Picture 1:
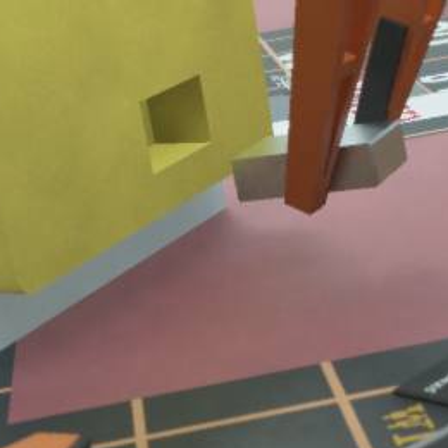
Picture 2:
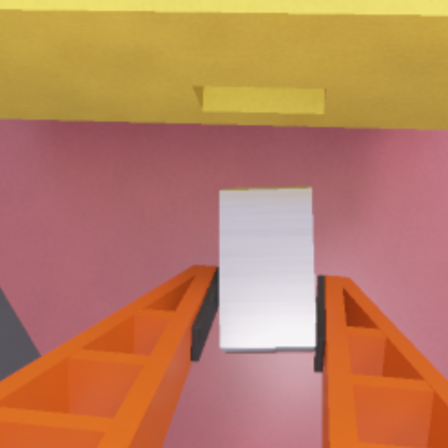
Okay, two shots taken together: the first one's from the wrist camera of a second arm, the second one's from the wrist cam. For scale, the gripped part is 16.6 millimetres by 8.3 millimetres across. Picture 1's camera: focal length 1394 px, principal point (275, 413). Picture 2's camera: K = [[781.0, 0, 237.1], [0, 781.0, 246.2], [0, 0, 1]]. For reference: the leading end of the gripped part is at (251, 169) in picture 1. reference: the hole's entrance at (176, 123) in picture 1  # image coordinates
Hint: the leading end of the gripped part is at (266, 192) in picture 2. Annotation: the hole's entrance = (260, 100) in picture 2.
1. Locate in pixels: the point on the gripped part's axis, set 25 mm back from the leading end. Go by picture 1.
(369, 154)

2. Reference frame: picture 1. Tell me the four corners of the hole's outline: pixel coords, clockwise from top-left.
(139, 102), (199, 74), (211, 142), (153, 174)

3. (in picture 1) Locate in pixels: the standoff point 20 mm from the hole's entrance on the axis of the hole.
(265, 119)

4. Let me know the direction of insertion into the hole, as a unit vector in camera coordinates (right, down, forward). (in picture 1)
[-0.87, -0.07, 0.48]

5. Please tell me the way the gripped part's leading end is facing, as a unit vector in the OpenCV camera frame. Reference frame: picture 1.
[-0.89, 0.03, 0.46]

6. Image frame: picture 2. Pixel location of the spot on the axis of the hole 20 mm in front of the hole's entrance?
(255, 213)

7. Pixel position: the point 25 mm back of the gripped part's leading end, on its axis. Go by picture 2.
(268, 327)

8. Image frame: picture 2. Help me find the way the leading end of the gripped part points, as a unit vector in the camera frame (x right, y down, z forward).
[-0.01, -0.98, 0.20]

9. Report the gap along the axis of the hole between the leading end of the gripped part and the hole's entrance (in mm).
14.4 mm

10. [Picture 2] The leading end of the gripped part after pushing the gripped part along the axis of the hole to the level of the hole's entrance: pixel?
(269, 117)

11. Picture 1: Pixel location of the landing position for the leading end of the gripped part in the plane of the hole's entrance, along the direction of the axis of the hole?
(188, 170)

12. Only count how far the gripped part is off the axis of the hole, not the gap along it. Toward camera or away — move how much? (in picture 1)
3.6 mm toward the camera.

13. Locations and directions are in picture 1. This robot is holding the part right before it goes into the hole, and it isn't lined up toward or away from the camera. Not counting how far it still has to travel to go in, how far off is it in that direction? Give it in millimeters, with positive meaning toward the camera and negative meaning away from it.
-3.6 mm

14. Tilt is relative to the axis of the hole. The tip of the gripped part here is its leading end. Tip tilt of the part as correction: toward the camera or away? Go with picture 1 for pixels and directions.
As correction, the tip should be tilted 2.4° away from the camera.

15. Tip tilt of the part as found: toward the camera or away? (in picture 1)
As found, the tip is tilted 2.4° toward the camera.

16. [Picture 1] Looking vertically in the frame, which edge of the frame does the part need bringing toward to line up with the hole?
The top edge

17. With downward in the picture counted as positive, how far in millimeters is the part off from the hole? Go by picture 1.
+9.2 mm

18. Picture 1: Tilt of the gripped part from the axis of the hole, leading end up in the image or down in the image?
Down
